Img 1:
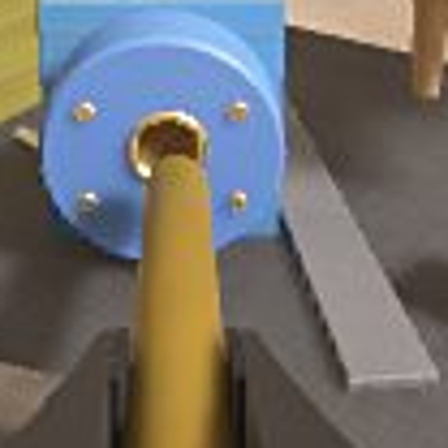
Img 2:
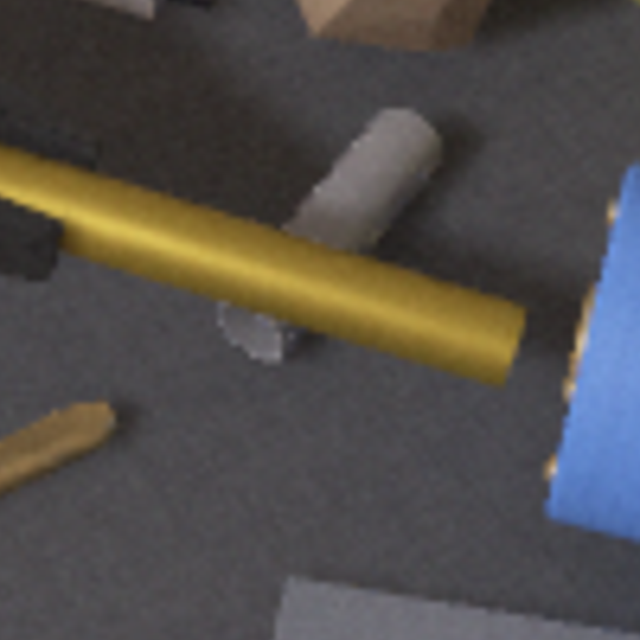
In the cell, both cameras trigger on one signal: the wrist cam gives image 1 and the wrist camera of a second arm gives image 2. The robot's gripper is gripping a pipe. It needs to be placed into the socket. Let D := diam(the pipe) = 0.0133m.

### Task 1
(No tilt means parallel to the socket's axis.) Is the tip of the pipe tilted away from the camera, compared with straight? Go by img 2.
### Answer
Yes

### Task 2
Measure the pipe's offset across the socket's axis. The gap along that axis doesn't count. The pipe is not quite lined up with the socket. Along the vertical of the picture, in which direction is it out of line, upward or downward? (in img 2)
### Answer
Downward

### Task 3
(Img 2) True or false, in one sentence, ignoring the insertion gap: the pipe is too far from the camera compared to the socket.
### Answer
True, it is too far from the camera.

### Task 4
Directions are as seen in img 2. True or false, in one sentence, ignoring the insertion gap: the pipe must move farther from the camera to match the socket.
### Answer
False, it must not move farther from the camera.

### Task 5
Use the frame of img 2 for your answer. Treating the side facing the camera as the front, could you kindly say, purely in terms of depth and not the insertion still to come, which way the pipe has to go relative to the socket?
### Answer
Toward the front

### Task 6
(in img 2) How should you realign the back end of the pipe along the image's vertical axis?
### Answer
Tilt it down

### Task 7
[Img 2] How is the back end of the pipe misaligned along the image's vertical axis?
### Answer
Tilted up
